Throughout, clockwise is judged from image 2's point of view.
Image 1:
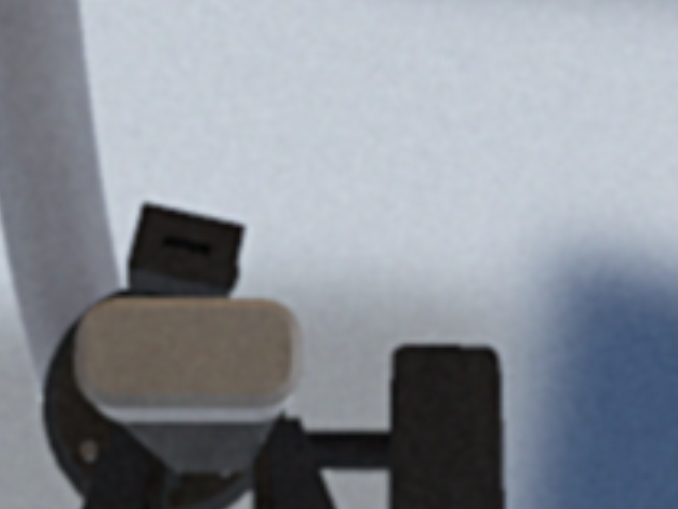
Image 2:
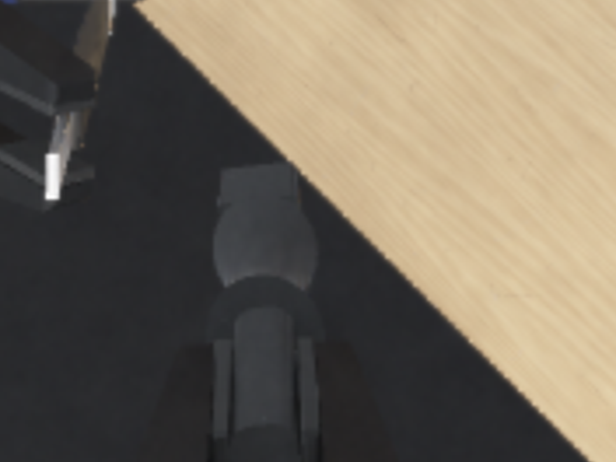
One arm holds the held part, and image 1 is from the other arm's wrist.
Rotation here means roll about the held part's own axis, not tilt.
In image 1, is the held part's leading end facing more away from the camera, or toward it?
toward
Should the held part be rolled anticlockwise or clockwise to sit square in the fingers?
clockwise
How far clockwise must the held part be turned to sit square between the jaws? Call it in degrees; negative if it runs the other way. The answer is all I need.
6.0
